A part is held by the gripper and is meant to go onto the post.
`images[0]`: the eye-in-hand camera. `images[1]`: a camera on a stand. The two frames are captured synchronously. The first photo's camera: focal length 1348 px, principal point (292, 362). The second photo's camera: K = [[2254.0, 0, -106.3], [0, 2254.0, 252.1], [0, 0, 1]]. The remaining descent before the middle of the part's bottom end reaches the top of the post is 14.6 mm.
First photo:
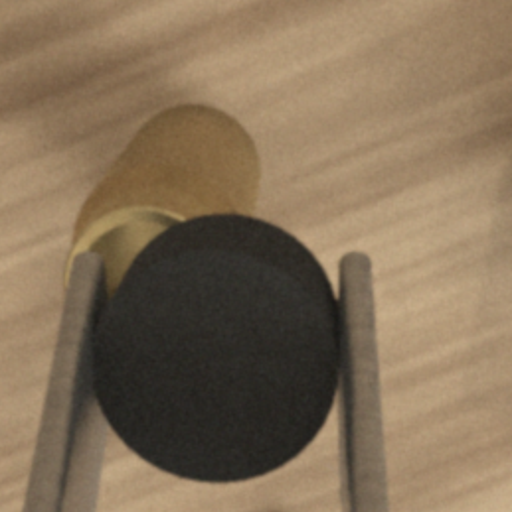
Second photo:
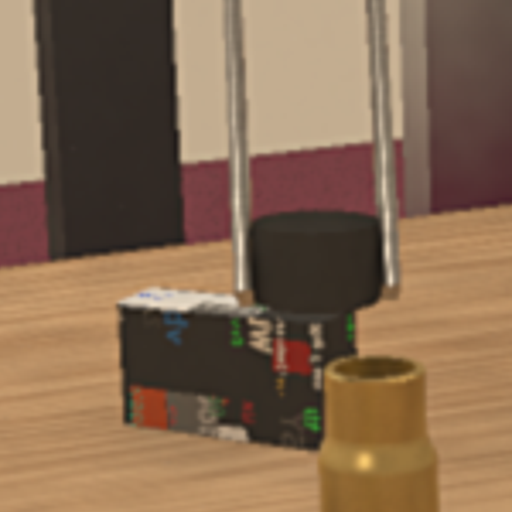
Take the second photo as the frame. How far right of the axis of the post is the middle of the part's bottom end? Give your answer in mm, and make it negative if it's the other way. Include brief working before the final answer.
Leading end at (316, 300), post at (374, 367)
Gap along the axis ≈ 14.6 mm
Pushed straight on, it lands at (319, 369)
Its miss has a component of 55.7 px left
Scale that way ≈ 4.93 px/mm
Offset = 55.7 / 4.93 = 11.3 mm
Final answer: -11.3
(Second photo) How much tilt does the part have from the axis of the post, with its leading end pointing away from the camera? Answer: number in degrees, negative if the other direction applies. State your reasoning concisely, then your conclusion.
If it were straight, the part would be seen about 76° from end-on
It's seen about 77° from end-on
Its back end leans 77 - 76 = 1° farther from the camera, so its leading end points closer to the camera
Final answer: -1
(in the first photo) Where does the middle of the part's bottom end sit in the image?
(227, 321)
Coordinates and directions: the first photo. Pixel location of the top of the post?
(143, 287)
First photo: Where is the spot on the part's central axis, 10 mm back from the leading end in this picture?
(219, 349)
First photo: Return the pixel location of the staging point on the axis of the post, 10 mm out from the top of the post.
(134, 308)
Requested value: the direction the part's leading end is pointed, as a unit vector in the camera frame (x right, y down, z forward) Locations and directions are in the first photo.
[0.04, -0.33, 0.94]
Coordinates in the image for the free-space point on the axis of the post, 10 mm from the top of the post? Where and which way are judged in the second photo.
(373, 320)
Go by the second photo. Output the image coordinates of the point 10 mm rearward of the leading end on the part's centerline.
(315, 252)
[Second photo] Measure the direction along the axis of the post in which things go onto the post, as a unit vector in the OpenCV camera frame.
[0.08, 0.98, 0.20]
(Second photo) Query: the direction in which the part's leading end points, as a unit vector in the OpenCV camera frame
[0.05, 0.98, 0.19]
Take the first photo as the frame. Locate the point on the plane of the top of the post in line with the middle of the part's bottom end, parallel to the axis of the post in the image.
(233, 288)
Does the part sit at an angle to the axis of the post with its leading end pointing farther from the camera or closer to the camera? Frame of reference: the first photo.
Closer
